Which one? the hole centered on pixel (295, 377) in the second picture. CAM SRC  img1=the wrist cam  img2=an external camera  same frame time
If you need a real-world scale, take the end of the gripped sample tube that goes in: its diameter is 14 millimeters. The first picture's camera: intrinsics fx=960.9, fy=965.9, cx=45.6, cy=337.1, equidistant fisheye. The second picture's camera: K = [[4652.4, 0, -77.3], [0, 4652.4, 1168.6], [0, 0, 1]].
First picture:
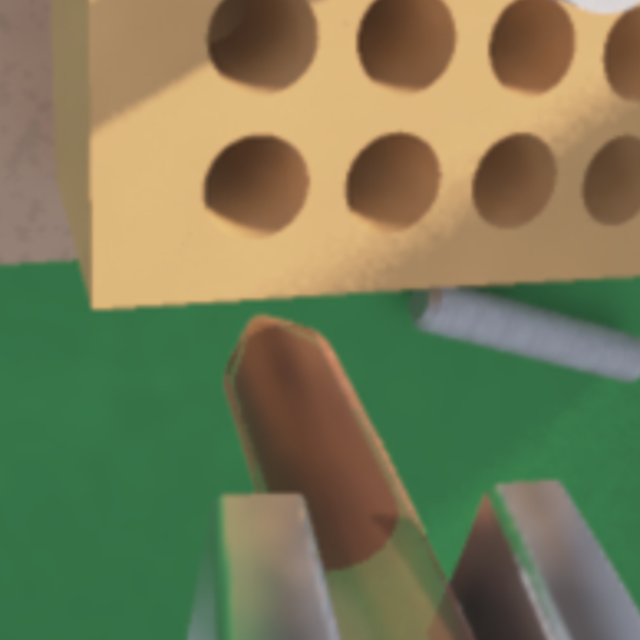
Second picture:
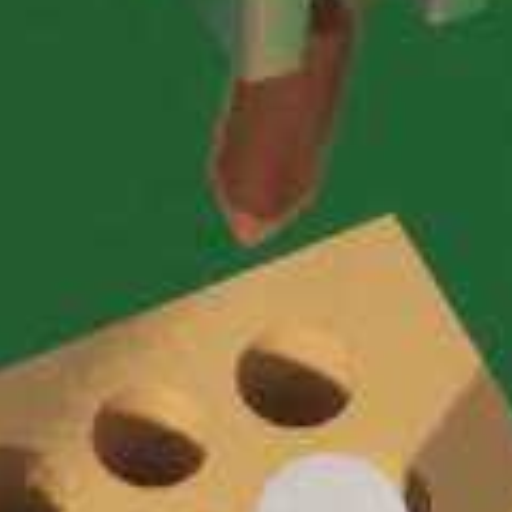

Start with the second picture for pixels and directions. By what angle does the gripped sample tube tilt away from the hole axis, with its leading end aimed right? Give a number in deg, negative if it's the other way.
-4
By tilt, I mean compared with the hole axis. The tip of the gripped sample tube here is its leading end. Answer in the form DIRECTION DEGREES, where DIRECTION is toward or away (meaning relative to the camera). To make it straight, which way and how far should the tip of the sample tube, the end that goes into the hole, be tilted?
away 2
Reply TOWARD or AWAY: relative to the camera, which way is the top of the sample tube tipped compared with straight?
AWAY
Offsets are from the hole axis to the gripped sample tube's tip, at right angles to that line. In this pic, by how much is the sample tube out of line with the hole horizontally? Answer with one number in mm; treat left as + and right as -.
+8.4 mm
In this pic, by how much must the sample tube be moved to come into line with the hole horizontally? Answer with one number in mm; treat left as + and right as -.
-8.4 mm
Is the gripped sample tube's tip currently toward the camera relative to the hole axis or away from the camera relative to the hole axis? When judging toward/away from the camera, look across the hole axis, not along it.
away
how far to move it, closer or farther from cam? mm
closer, 14.1 mm
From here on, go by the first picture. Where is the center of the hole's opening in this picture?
x=256, y=187
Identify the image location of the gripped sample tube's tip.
x=260, y=327
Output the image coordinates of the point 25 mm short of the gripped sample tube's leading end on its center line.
x=303, y=432
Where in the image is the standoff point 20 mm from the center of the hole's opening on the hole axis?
x=305, y=246
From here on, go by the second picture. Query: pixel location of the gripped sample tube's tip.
x=248, y=233
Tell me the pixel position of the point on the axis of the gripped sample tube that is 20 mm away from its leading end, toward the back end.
x=274, y=135
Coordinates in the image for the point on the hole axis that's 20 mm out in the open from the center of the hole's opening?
x=309, y=287
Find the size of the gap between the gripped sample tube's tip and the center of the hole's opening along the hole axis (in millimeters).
8.9 mm
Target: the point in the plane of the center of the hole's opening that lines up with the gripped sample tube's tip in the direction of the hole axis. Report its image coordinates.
x=243, y=274
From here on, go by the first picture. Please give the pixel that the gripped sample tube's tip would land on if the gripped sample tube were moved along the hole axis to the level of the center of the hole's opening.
x=242, y=298
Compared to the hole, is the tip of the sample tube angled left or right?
Right.
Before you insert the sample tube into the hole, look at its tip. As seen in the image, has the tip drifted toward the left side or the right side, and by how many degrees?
The right side, 5 degrees
